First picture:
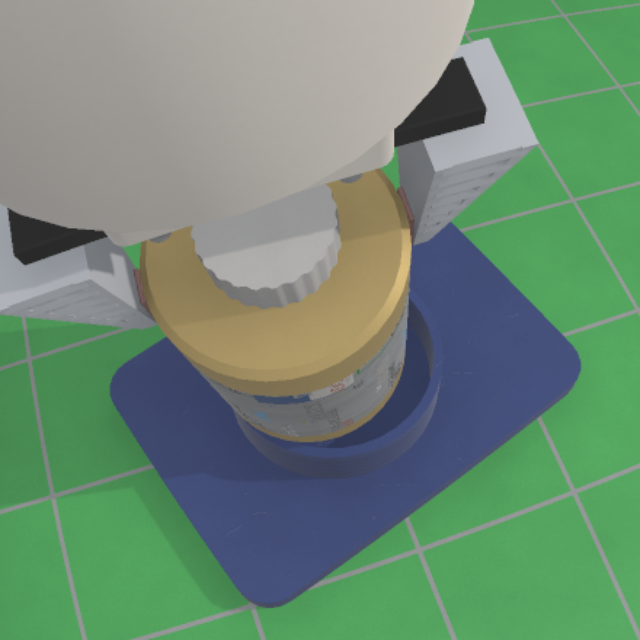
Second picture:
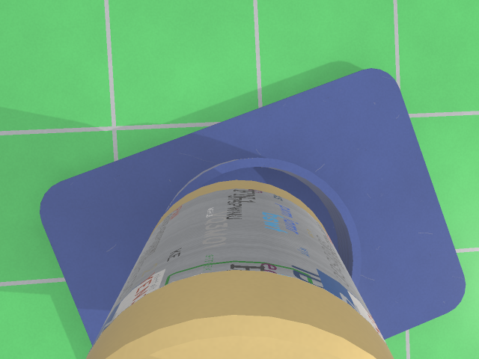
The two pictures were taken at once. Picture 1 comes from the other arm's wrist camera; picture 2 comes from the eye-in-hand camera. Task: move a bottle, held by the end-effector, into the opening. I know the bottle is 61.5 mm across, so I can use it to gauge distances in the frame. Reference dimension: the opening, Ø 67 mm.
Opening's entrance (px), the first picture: (331, 352)
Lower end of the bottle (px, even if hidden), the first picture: (308, 347)
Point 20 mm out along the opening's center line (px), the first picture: (329, 322)
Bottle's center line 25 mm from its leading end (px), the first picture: (300, 324)
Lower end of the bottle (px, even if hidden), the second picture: (239, 270)
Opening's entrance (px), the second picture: (258, 263)
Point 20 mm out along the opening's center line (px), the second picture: (268, 278)
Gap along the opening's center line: 8 mm
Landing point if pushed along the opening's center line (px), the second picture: (237, 264)
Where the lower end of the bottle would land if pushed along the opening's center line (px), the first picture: (310, 358)
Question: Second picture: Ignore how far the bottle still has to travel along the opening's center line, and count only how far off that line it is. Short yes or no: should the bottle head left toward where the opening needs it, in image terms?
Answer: No
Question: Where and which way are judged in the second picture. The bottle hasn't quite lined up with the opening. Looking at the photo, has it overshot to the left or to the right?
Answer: It has overshot to the left.
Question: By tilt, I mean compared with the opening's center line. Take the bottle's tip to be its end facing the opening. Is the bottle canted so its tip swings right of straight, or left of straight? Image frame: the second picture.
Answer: Right
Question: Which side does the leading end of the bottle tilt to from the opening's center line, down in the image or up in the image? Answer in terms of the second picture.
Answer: Up
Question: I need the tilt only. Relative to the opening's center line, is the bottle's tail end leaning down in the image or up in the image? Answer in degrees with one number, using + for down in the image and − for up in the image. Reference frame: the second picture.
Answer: 11
